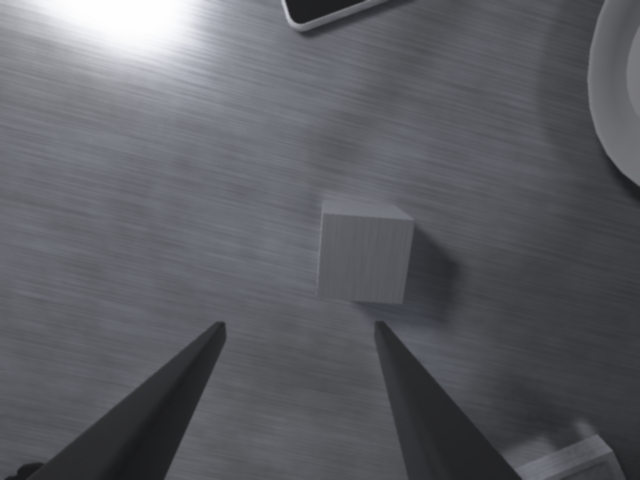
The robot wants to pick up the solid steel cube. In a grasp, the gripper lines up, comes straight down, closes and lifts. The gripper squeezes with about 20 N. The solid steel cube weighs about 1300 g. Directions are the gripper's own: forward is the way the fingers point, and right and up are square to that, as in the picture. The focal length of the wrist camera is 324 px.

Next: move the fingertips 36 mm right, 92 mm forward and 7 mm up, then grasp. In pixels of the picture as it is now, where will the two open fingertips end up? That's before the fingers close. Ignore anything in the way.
[314, 250] and [405, 250]

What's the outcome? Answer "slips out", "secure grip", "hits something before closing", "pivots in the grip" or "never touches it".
secure grip

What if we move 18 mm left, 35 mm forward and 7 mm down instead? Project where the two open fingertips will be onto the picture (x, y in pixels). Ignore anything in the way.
[211, 306] and [329, 306]

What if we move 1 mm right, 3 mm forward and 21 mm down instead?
[233, 368] and [373, 368]

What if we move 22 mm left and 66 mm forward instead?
[220, 273] and [321, 273]
